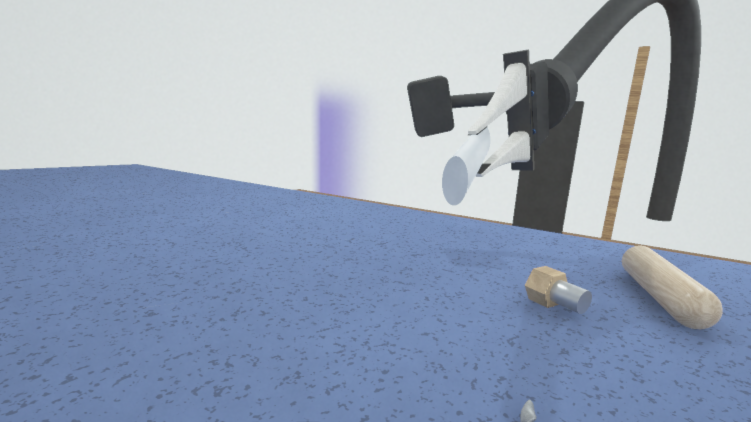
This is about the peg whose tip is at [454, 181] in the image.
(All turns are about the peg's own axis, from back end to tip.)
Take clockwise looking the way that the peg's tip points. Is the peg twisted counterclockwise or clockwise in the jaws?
counterclockwise
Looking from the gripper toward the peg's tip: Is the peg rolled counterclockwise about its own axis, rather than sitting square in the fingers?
yes
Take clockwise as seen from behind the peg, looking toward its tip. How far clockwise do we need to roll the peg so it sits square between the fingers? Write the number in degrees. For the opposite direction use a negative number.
10
